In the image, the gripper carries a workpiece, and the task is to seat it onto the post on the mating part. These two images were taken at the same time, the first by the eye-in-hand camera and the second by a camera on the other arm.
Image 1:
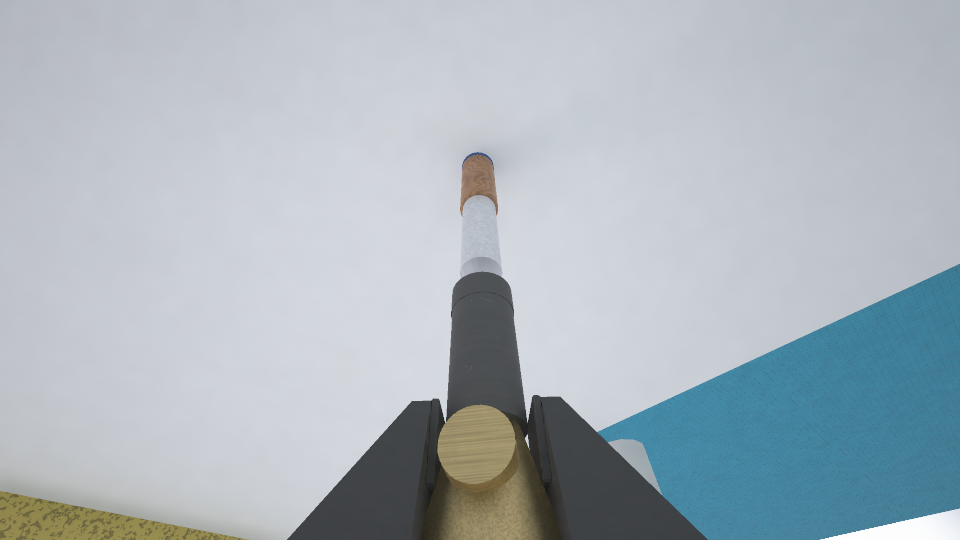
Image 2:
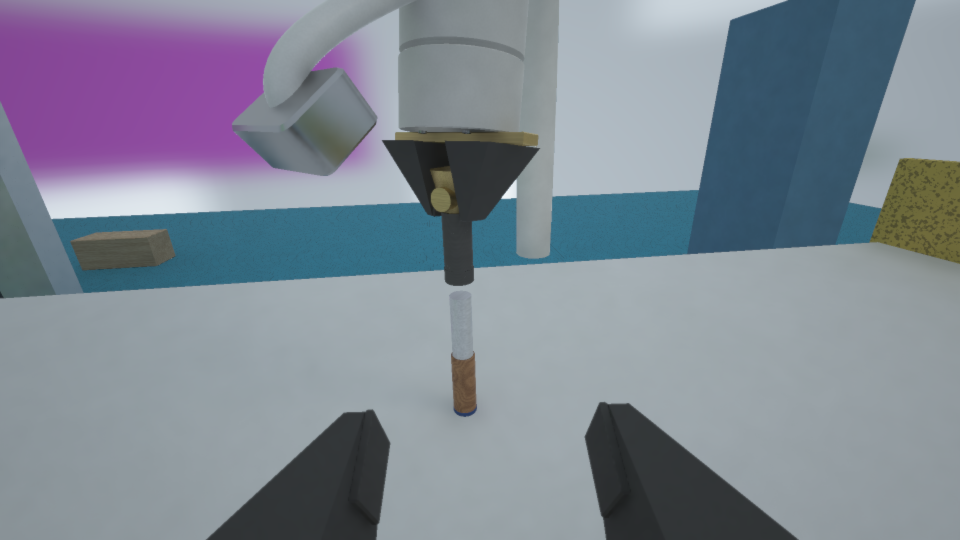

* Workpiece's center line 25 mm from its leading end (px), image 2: (457, 244)
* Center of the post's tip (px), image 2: (460, 295)
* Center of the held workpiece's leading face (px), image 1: (481, 294)
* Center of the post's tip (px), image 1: (481, 273)
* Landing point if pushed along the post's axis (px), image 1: (481, 273)
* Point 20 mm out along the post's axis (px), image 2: (459, 267)
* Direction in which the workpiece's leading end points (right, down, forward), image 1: [-0.02, -0.62, 0.79]
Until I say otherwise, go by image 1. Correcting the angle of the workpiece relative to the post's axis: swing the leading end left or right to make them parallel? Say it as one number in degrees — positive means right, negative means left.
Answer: 0
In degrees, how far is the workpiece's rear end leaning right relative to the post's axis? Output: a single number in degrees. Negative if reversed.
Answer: 0
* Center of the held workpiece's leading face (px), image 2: (459, 280)
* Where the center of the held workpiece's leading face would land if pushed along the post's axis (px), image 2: (460, 295)
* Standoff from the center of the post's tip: 1.09 cm
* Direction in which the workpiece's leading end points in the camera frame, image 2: [0.02, 0.93, 0.36]
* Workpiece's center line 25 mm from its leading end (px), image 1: (484, 355)
